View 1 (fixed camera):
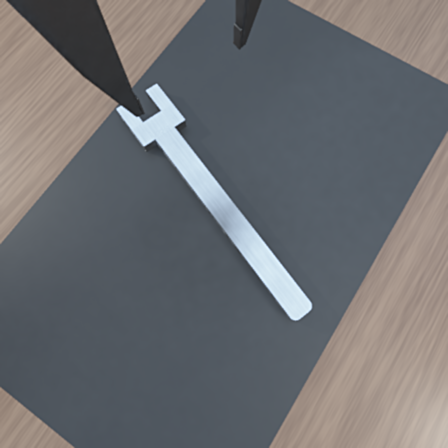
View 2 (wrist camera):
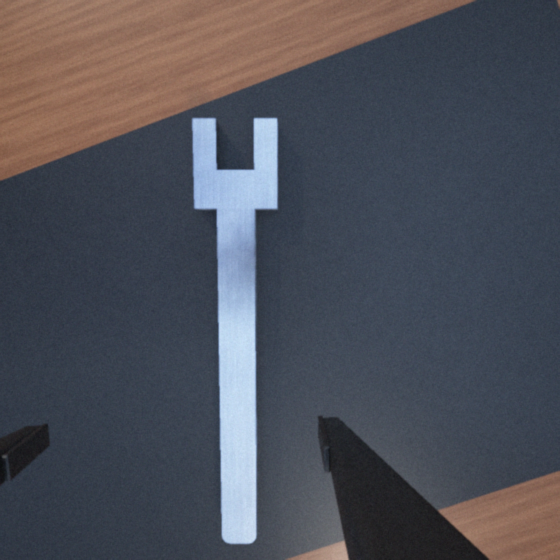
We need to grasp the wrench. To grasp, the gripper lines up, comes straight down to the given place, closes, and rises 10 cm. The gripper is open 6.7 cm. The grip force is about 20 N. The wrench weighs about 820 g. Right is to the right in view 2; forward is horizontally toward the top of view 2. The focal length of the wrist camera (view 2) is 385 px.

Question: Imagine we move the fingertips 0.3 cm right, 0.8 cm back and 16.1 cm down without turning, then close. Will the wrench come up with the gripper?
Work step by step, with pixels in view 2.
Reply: Open fingertips: [199, 323] and [299, 320]
Their height above the table: 0.6 cm
Way in: clear.
The fingers overlap it by 0.8 cm from their tips.
Width at the pads: 2.3 cm
Once gripped, the pads press on it head-on.
Weight: about 820 g
Center of mass: [238, 321], 0.1 cm horizontally from the middle of where it's gripped
The pads can hold that.
Answer: Yes
